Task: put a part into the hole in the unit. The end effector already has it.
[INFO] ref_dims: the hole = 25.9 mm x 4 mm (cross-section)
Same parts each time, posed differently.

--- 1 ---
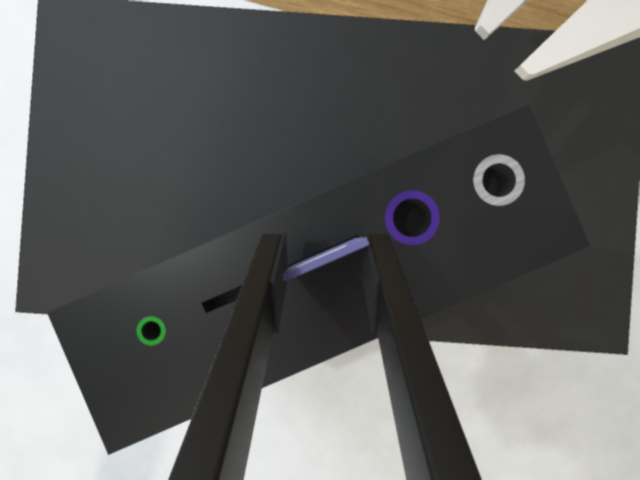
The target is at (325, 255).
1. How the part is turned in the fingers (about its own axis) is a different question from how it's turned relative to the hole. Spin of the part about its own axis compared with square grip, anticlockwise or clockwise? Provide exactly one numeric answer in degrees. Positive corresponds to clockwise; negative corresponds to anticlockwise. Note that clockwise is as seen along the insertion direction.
-23.4
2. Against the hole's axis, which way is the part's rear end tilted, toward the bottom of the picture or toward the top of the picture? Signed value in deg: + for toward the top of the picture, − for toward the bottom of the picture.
-0.1

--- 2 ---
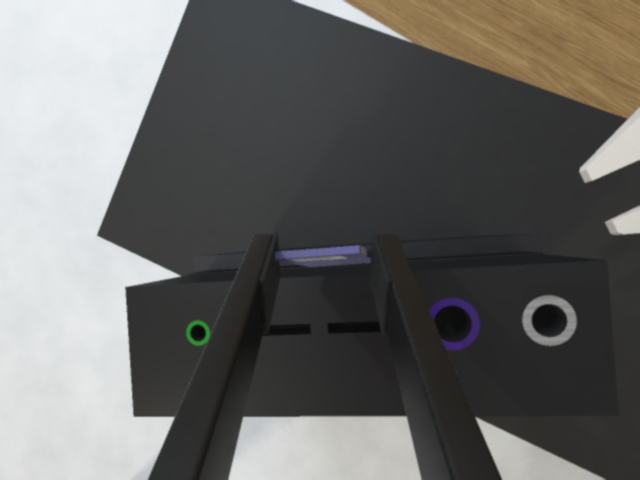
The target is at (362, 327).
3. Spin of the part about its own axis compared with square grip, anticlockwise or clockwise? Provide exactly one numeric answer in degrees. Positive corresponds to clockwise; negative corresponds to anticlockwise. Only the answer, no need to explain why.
-2.7
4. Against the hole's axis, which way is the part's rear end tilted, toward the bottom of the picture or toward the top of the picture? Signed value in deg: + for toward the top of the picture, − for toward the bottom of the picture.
7.2
